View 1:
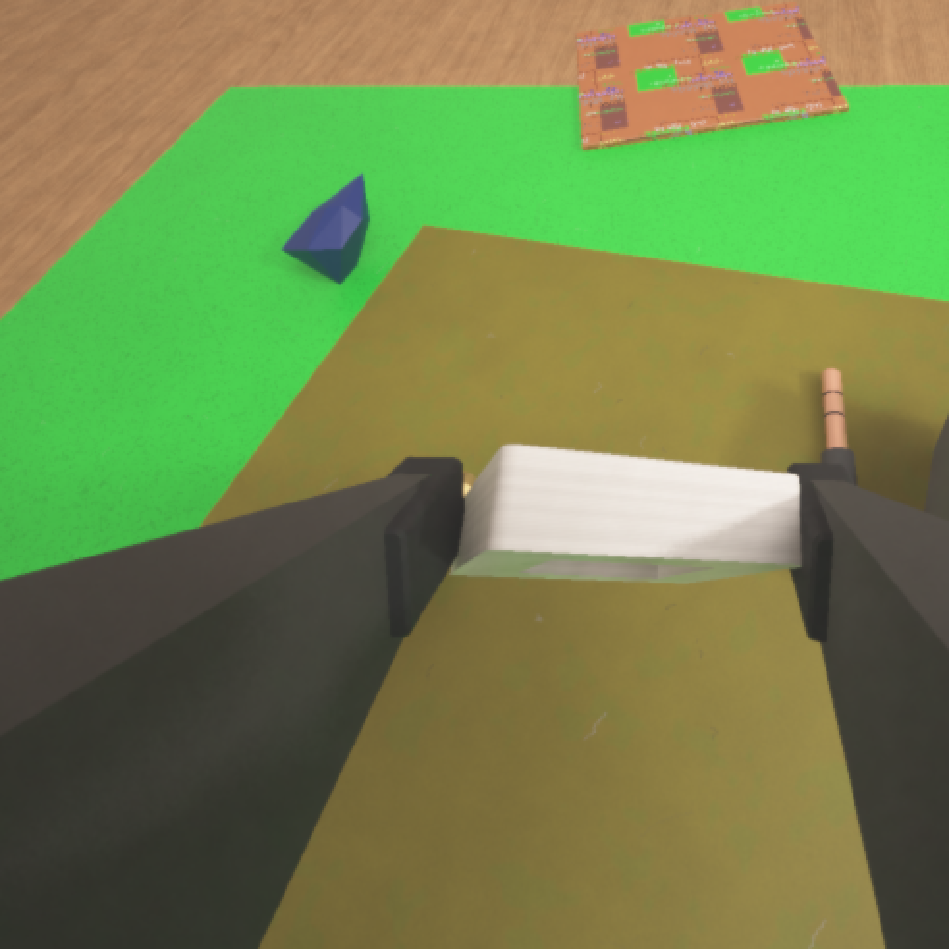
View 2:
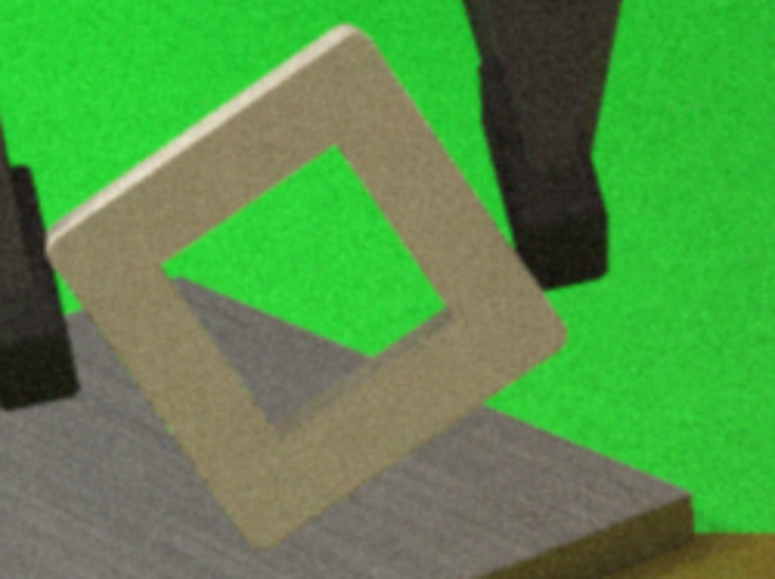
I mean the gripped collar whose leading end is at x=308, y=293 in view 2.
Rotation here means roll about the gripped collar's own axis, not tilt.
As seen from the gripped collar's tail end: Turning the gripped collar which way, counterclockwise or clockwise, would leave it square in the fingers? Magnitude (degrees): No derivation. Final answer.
Counterclockwise, 22 deg

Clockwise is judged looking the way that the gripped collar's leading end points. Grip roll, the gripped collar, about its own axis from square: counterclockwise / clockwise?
Clockwise
